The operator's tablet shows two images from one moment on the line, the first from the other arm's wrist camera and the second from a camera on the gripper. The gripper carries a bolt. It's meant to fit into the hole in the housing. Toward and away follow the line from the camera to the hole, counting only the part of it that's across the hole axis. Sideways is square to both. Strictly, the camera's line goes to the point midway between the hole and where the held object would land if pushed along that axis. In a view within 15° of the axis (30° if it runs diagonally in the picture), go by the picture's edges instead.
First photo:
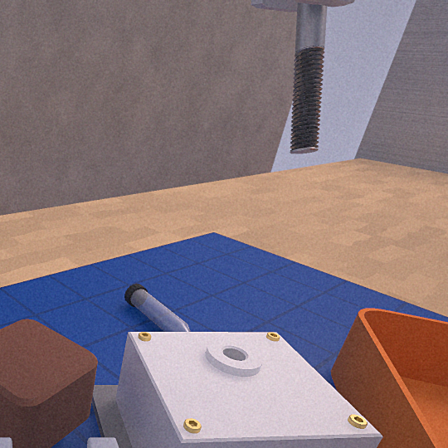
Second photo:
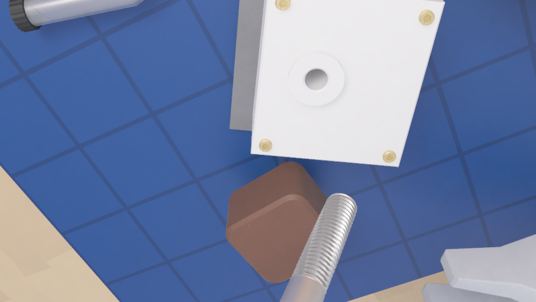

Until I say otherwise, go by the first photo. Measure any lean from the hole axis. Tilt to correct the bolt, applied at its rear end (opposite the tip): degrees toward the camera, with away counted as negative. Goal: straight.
15°
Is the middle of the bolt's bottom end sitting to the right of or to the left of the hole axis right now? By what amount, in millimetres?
right, 0.5 mm
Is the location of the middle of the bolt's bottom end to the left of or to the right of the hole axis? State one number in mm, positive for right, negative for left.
0.5
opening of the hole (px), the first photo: (234, 352)
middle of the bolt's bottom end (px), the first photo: (303, 151)
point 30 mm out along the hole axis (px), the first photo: (257, 284)
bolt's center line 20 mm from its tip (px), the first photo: (307, 83)
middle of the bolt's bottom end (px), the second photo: (341, 205)
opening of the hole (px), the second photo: (316, 80)
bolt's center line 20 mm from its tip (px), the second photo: (319, 259)
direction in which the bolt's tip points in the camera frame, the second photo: [0.36, -0.50, 0.79]
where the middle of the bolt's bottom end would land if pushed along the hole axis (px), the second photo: (316, 78)
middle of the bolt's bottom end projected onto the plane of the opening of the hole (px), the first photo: (236, 352)
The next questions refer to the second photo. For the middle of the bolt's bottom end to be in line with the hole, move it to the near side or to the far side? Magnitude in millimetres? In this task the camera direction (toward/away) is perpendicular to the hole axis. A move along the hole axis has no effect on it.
far side, 0.7 mm
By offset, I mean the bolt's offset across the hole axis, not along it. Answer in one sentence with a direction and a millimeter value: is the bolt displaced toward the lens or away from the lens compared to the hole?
It is displaced 0.7 mm toward the lens.
